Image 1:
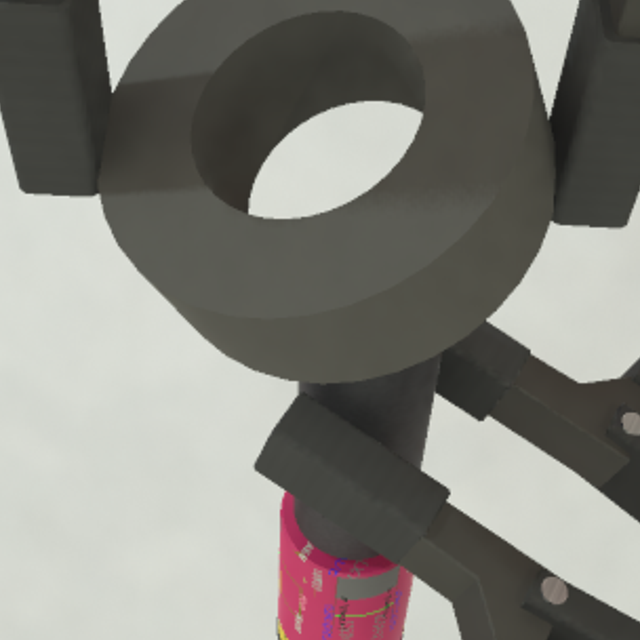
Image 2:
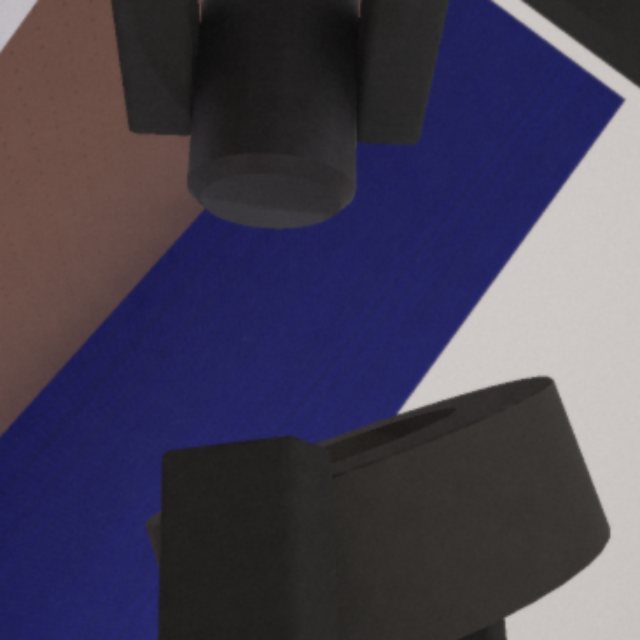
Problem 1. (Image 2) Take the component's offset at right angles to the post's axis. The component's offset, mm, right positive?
11.6 mm
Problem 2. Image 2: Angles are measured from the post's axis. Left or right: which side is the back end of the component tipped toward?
Right
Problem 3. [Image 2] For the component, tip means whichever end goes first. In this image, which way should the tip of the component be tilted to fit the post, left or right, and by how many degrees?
Right, 21 degrees
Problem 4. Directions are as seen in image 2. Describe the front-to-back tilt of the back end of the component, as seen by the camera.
Leaning away from the camera
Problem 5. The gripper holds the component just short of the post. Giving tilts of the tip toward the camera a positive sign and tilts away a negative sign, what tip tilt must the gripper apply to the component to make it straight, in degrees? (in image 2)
-13°
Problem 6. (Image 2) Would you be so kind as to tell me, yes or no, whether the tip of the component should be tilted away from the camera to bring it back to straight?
Yes
